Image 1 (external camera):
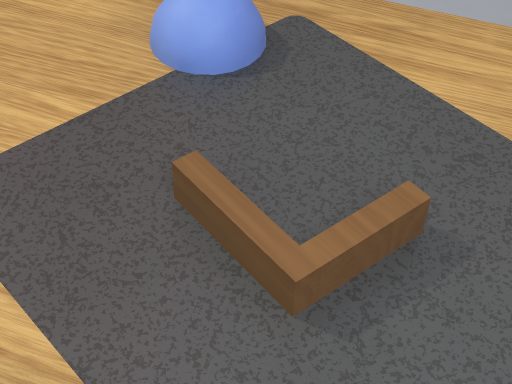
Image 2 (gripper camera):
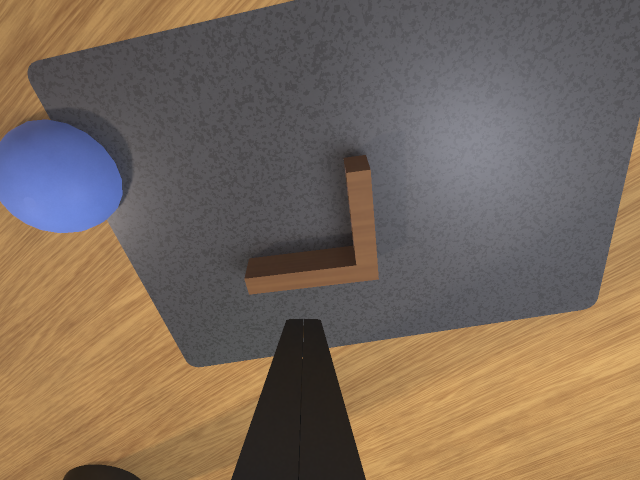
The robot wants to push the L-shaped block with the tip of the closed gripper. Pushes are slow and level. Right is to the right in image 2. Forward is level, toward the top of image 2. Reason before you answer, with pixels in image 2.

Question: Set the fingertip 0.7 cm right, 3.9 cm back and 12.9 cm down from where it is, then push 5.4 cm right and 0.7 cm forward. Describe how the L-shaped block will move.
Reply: Center of mass: (331, 245)
Path: (319, 226) to (402, 216)
Looking along the push, its line passes 1.6 cm left of the center of mass.
Pushing on the left turns it clockwise.
Answer: It slides, and turns clockwise by about 20° (seen from above).
